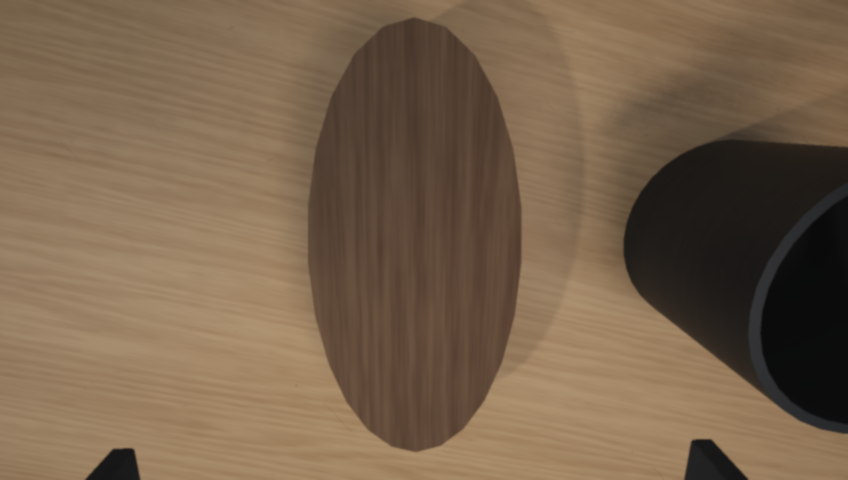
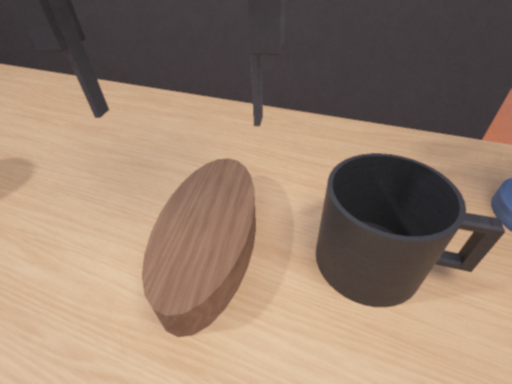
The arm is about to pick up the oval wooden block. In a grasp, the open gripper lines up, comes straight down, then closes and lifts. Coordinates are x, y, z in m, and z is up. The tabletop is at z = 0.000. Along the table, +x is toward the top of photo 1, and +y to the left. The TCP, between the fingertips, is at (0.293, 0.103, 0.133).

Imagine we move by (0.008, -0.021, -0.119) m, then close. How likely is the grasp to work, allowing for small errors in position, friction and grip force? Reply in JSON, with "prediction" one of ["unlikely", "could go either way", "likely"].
{"prediction": "unlikely"}
